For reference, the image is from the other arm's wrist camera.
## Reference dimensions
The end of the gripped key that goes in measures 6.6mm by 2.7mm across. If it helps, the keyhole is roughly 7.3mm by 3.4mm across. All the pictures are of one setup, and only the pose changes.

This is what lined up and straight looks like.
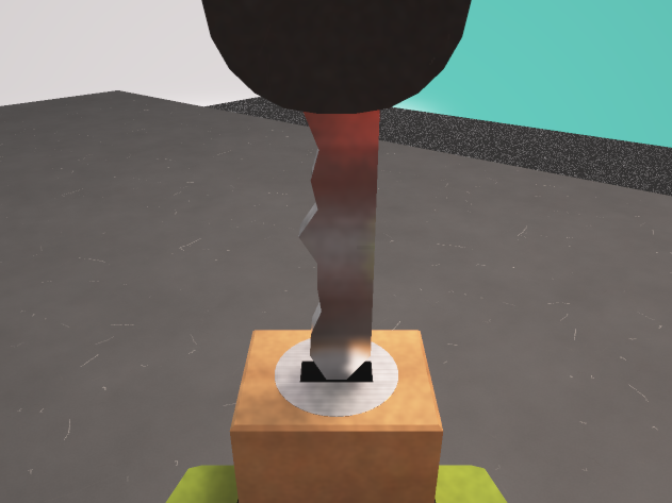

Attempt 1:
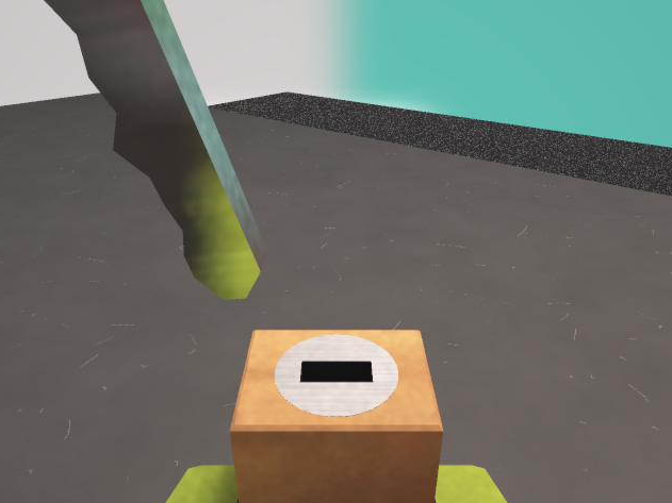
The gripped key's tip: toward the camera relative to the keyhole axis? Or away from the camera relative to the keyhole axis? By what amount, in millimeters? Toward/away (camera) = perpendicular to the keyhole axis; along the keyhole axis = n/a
toward, 1.3 mm

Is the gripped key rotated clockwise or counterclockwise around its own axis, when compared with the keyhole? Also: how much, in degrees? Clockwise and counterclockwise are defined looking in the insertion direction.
clockwise, 7°

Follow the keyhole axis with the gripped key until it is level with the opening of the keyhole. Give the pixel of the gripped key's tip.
(248, 386)

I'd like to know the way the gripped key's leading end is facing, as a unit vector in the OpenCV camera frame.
[0.21, 0.72, 0.66]

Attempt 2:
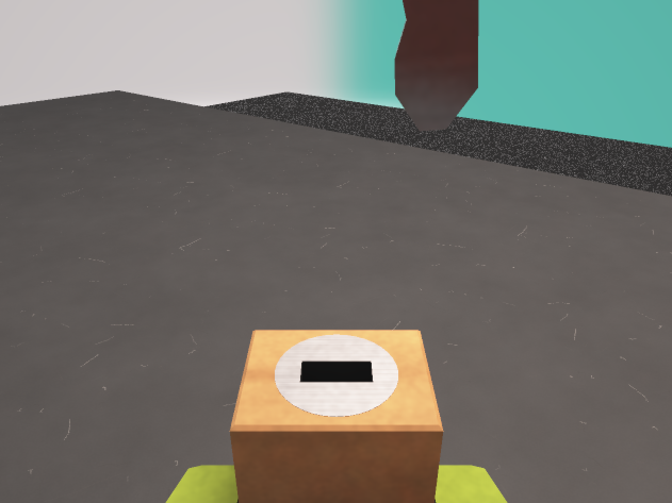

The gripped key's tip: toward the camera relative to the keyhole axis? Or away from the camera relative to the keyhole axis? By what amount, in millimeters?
toward, 0.5 mm

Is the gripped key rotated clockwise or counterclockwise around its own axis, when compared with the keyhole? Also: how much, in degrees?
clockwise, 10°

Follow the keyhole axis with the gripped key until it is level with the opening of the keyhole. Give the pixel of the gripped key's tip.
(411, 379)

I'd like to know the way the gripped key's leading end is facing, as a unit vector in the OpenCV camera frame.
[0.15, 0.79, 0.59]
